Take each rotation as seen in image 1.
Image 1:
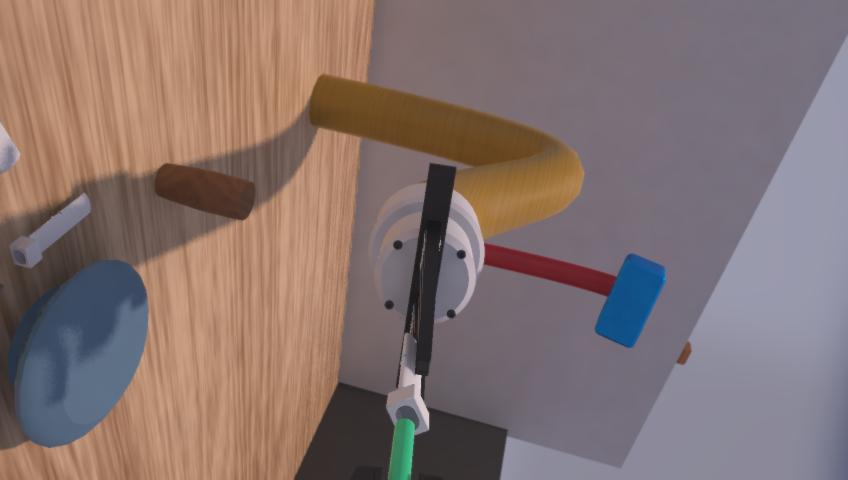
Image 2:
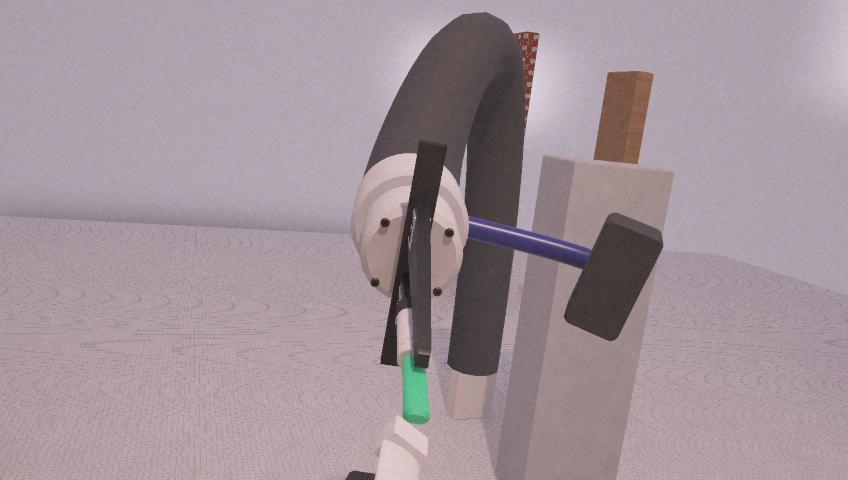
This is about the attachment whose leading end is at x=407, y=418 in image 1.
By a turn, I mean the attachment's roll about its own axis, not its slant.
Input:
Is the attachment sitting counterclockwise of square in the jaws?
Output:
Yes
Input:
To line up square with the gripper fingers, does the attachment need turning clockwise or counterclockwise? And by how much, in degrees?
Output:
31° clockwise
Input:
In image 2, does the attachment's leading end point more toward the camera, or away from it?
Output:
Away
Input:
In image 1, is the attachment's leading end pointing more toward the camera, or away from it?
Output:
Toward
